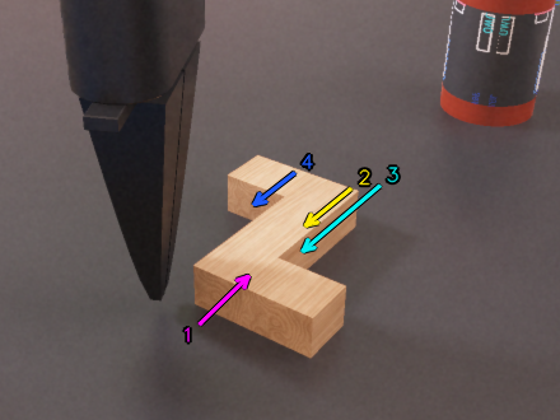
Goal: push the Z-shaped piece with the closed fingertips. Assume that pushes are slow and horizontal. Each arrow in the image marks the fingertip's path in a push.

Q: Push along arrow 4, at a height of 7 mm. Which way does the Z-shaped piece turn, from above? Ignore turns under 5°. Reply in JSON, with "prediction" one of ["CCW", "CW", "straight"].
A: {"prediction": "CCW"}
